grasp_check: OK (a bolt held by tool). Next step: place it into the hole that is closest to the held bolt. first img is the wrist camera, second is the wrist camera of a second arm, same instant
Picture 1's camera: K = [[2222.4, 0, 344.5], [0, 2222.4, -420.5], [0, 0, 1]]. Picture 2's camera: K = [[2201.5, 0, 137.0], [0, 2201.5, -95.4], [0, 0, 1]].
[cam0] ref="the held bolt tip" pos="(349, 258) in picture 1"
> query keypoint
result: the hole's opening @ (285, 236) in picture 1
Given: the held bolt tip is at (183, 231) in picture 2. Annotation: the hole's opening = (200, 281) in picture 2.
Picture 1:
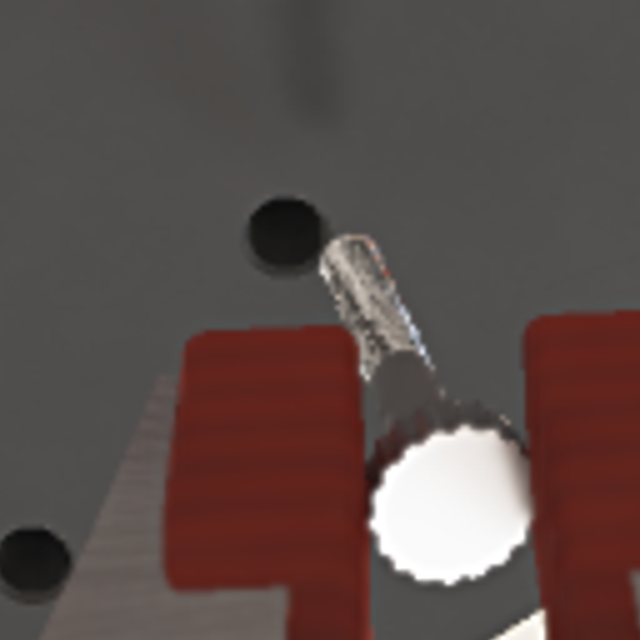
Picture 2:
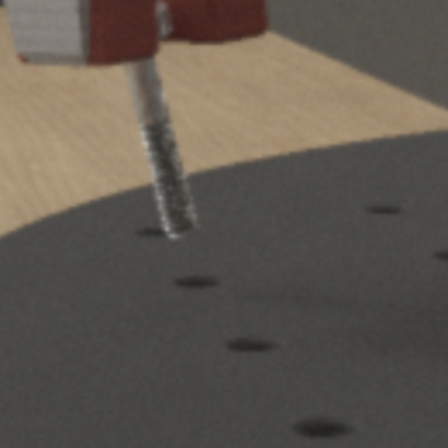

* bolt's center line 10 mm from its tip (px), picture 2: (155, 124)
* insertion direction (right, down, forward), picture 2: [0.07, 1.00, 0.05]
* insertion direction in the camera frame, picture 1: [0.00, -0.20, 0.98]
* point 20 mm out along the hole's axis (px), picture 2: (185, 59)
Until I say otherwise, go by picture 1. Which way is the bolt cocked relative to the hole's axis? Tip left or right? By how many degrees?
13° left
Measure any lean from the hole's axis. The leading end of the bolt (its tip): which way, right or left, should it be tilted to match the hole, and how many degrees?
Right, 13°
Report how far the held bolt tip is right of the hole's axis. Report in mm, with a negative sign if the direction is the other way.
3
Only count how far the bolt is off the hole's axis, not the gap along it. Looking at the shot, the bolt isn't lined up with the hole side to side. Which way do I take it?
Left
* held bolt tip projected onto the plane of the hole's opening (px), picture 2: (187, 290)
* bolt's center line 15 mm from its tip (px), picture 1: (425, 433)
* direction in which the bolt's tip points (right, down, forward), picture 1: [-0.22, -0.22, 0.95]
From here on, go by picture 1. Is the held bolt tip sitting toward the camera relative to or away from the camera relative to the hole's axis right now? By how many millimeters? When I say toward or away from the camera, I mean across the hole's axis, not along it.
2 mm toward
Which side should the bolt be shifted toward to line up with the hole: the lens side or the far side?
the far side
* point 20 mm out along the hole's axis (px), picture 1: (272, 458)
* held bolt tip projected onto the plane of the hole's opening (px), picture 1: (349, 208)
